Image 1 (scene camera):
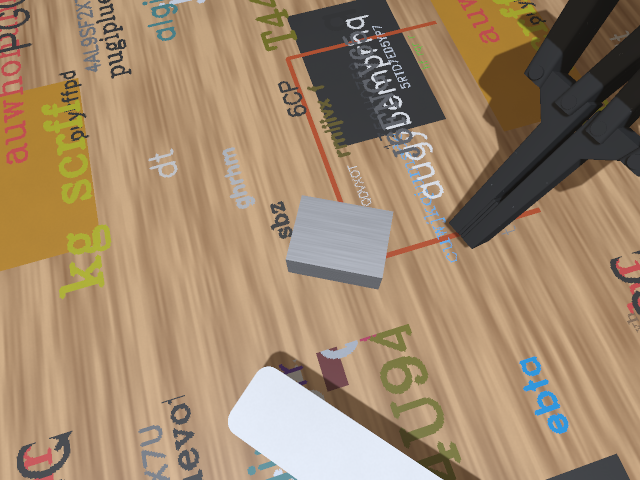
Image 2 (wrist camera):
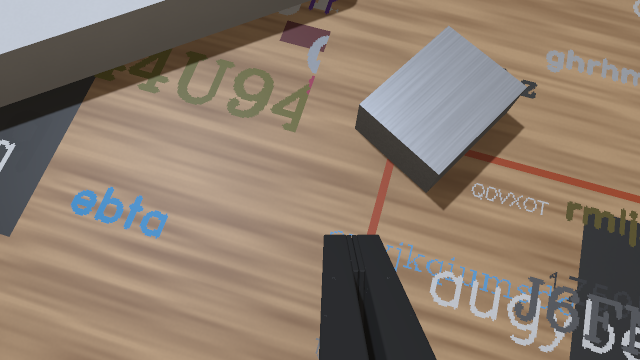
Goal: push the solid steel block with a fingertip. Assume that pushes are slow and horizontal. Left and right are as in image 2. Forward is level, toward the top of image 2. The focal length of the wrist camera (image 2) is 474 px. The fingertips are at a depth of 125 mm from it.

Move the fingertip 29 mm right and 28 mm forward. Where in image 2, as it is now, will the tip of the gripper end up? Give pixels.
(449, 166)

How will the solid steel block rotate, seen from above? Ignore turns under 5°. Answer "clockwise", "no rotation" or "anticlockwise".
anticlockwise
